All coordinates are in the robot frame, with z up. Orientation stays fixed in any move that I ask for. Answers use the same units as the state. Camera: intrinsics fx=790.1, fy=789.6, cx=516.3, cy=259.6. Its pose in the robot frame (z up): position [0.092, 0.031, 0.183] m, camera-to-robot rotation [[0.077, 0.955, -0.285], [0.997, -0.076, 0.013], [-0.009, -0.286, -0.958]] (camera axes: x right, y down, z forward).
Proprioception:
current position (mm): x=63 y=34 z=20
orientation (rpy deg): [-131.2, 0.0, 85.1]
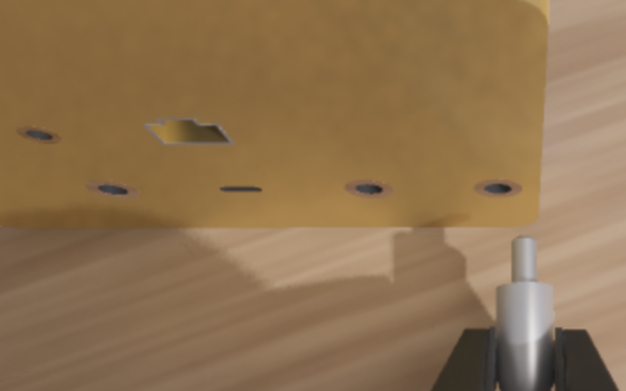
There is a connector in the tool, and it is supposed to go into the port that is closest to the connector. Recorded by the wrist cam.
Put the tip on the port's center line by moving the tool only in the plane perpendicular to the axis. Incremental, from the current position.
x=0 y=-5 z=4
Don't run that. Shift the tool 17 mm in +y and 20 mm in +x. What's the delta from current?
x=20 y=17 z=0
